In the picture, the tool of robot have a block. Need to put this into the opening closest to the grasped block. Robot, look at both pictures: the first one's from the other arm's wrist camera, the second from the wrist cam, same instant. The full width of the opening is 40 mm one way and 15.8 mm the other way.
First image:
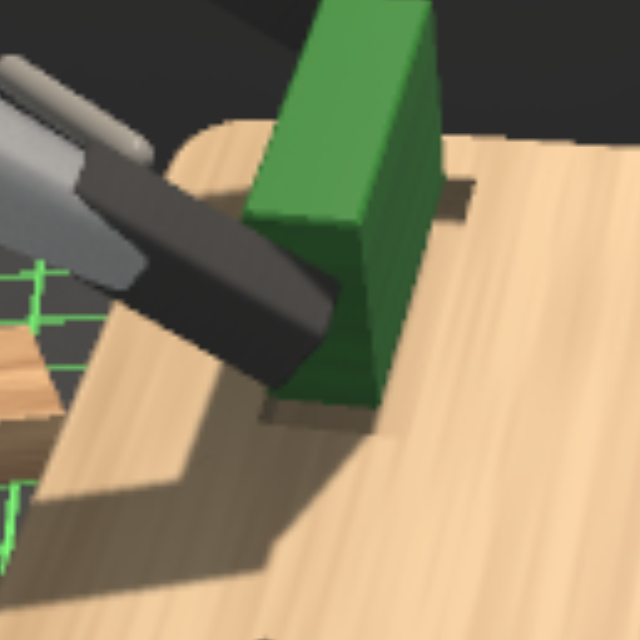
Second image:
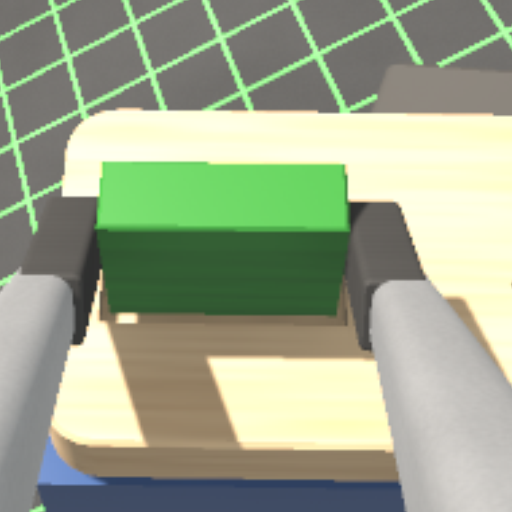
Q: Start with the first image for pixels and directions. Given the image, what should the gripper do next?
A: It's lined up and straight, so slide it straight in.
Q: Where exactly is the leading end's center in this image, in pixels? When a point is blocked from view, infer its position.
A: (360, 286)
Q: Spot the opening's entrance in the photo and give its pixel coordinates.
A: (372, 295)
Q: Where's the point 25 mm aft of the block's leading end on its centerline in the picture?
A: (341, 108)
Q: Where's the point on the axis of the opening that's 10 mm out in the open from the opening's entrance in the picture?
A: (364, 227)
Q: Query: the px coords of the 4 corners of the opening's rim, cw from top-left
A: (341, 167), (476, 178), (406, 438), (256, 422)
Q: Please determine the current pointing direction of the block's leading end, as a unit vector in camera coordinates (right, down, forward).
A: [0.09, 0.83, 0.55]
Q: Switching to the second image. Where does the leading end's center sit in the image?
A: (223, 283)
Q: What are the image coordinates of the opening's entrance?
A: (223, 281)
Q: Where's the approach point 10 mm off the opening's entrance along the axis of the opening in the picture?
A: (224, 249)
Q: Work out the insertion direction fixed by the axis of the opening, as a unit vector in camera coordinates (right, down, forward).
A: [-0.01, 0.56, 0.83]
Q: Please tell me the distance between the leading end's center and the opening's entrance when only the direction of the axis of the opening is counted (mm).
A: 1.2 mm
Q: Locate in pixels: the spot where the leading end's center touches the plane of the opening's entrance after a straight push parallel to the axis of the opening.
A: (223, 287)
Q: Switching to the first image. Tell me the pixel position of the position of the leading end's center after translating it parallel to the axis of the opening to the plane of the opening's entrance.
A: (361, 294)
